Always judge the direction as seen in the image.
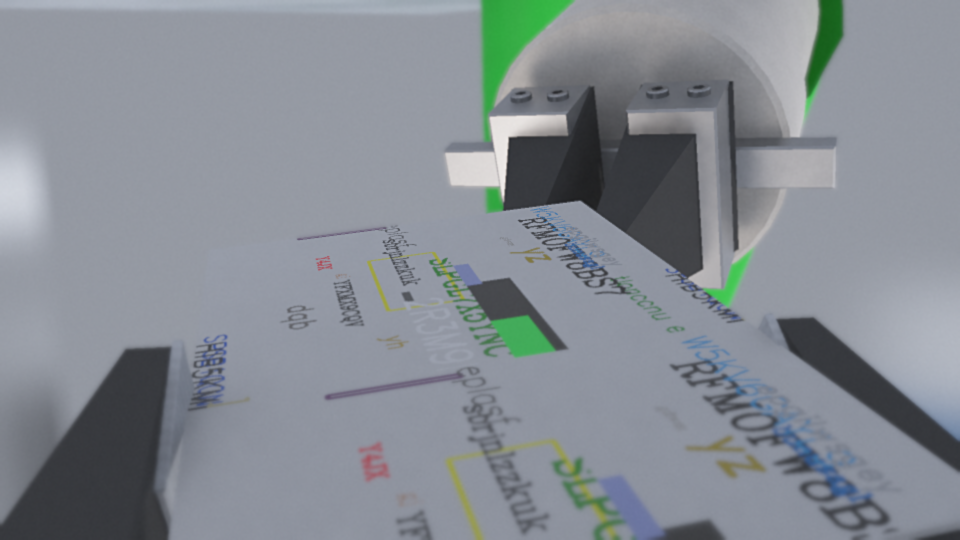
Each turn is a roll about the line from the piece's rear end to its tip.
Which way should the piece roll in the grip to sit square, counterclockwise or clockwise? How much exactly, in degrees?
Clockwise, 5 deg
